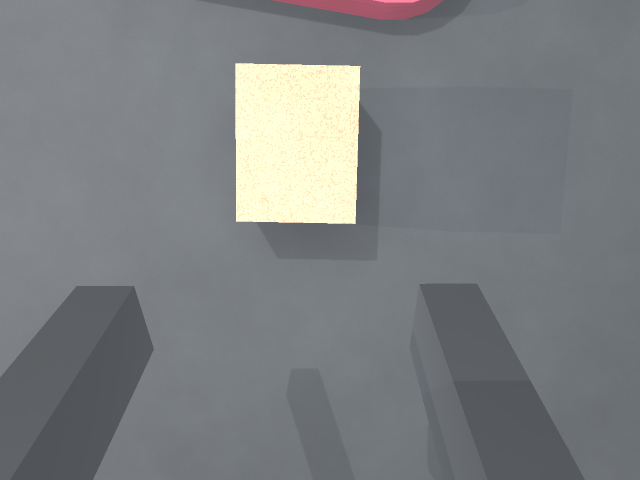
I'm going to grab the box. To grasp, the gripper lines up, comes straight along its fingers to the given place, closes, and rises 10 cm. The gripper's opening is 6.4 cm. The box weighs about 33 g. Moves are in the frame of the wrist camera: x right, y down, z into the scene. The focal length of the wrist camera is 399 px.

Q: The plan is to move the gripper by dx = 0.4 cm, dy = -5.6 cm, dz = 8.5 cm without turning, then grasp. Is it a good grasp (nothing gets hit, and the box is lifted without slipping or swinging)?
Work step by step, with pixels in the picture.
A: Open fingertips: (235, 156) and (377, 155)
Their height above the table: 2.5 cm
Way in: clear.
The fingers overlap it by 2.2 cm from their tips.
Width at the pads: 5.0 cm
Once gripped, the pads press on it head-on.
Weight: about 33 g
Center of mass: (299, 150)
The pads can hold that.
Answer: Yes.
